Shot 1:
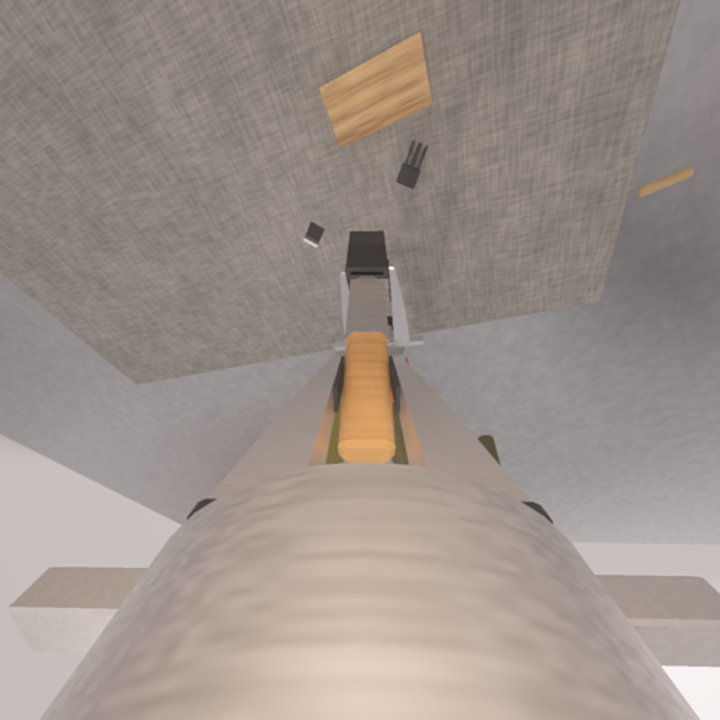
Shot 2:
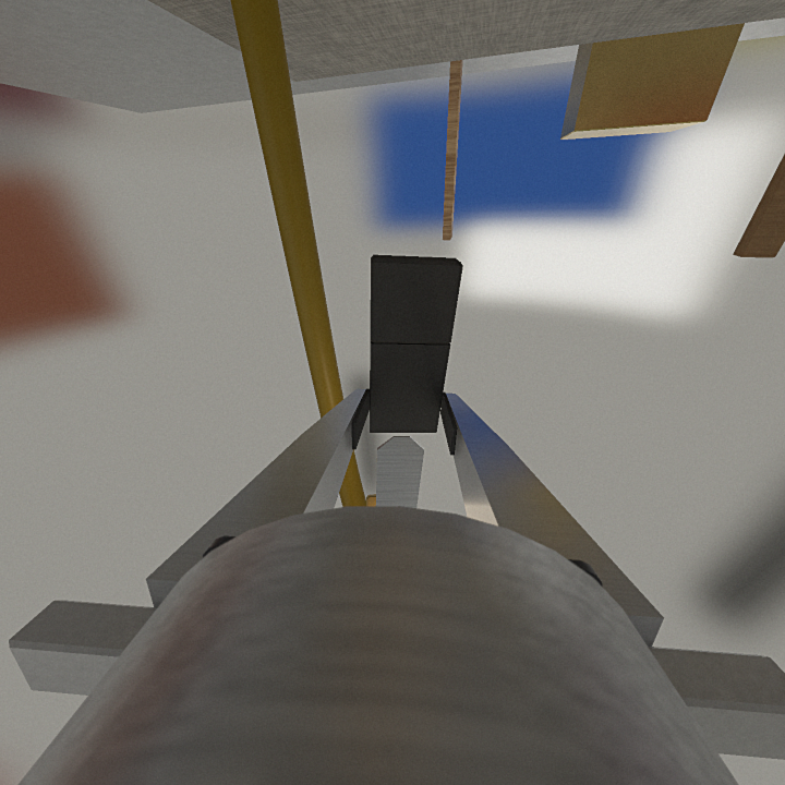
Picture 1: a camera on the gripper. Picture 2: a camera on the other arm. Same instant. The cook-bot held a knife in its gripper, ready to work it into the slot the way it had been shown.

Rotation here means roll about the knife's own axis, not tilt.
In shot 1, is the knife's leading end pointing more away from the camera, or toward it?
away

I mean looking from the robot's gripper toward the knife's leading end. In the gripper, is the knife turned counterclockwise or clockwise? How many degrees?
0.1° counterclockwise
